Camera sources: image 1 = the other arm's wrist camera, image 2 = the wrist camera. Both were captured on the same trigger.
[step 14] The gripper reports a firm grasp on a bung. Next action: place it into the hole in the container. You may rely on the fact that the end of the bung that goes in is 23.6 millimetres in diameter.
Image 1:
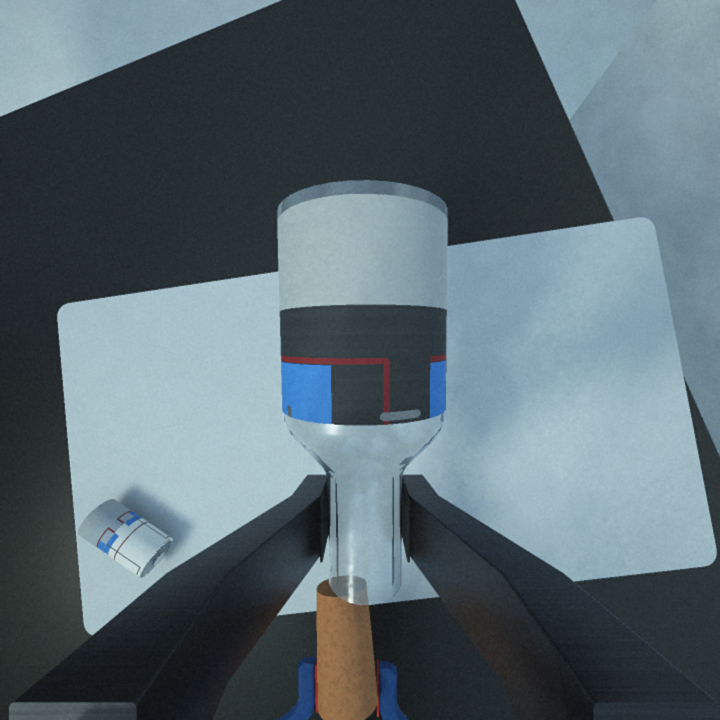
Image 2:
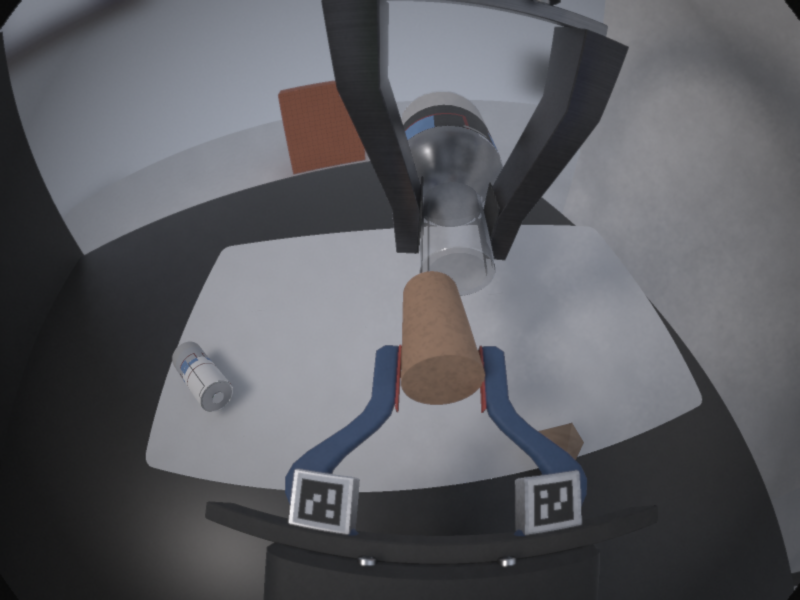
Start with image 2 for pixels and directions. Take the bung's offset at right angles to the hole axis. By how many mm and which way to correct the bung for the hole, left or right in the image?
11 mm right
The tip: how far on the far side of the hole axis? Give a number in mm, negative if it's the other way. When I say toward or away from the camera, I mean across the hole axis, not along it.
3
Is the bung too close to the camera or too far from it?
Too far
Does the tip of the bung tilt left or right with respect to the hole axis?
left
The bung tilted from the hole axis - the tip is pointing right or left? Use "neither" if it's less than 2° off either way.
left
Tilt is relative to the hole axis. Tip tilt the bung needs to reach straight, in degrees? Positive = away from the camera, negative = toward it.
-16°
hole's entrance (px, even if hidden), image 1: [365, 577]
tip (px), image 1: [341, 585]
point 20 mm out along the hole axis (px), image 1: [365, 621]
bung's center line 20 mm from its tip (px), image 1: [344, 637]
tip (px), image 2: [430, 294]
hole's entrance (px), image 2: [457, 274]
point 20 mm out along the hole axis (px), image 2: [460, 315]
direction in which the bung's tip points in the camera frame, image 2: [-0.02, -0.62, 0.78]
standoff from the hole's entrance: 7 mm
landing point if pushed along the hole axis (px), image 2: [430, 280]
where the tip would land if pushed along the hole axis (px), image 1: [341, 569]
